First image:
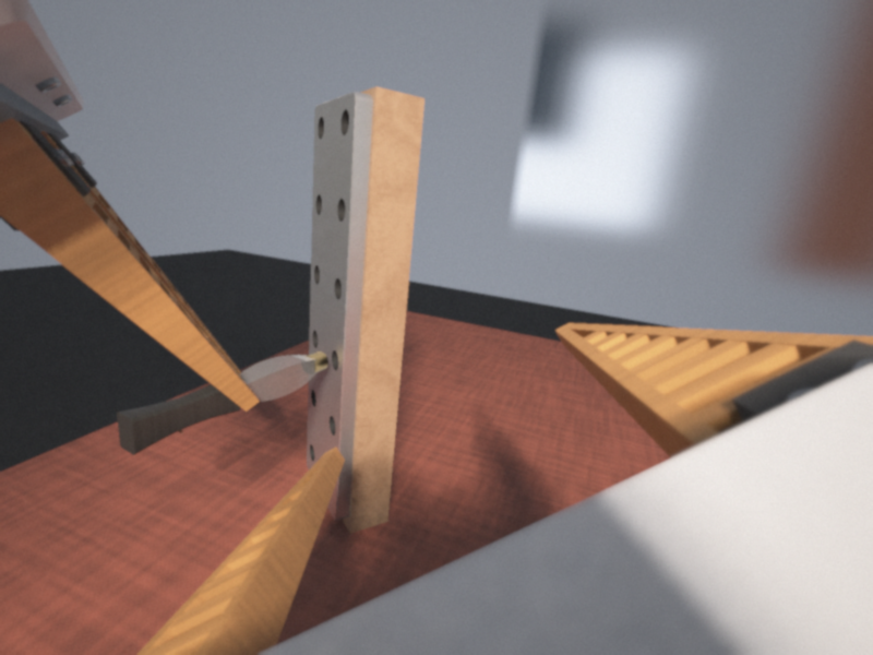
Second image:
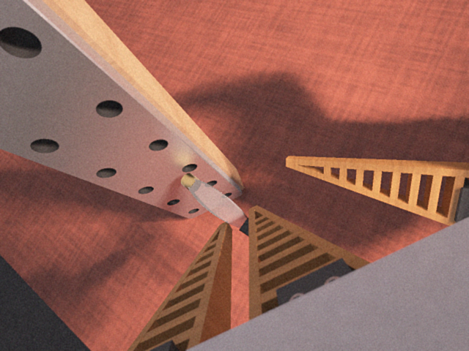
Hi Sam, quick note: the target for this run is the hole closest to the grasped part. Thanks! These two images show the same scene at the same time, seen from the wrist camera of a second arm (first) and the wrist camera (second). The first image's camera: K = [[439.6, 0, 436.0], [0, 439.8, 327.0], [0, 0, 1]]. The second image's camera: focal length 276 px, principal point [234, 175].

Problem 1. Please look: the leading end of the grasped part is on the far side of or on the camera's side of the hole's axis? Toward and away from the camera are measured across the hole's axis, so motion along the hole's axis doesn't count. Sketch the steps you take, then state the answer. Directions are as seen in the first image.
The first image: tip at [321, 360], hole at [335, 360]
The second image: tip at [186, 178], hole at [189, 168]
Let g be the gap along the axis, d the offset away from the first image's camera, and s the offset downward in the first image
s ≈ -0.7 mm
In the first image it looks 6.0 mm out along the axis: 0.95 g + 0.31 d = 6.0
In the second image it looks -3.9 mm across the axis (right is positive): -0.75 d + 0.66 s = -3.9
Solving: g = 4.8 mm, d = 4.6 mm
=> far side
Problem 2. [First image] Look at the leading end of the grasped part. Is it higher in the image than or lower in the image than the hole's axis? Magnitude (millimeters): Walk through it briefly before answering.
Tip at [321, 360], hole at [335, 360]
Gap along the axis ≈ 4.8 mm
Pushed straight in, it lands at [331, 359]
Its miss has a component of 1.5 px up in the image
Scale that way ≈ 2.17 px/mm
Offset = 1.5 / 2.17 = 0.7 mm
=> 0.7 mm higher
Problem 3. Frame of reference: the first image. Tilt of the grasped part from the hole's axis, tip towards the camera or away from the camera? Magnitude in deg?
28° away
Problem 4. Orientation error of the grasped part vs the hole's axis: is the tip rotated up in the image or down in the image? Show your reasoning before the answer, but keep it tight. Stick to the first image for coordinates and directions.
Tip at [321, 360]
50 mm back along its center line: [224, 396]
If it were straight, that would be at [198, 373]
The difference has a component of 25.0 px down in the image
At about 2.63 px/mm, that's 25.0 / 2.63 = 9.5 mm
Its rear end leans asin(9.5 / 50) = 11° that way, so its tip points up in the image
=> up
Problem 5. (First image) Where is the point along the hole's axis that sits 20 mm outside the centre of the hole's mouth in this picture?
[290, 365]
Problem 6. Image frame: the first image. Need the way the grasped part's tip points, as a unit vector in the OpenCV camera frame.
[0.48, -0.20, 0.86]
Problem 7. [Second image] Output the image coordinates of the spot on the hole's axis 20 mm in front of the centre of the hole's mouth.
[199, 197]
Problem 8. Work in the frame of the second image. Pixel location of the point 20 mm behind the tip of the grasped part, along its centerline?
[210, 197]
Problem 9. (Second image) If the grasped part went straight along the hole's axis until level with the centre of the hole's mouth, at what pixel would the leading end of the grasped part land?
[184, 172]
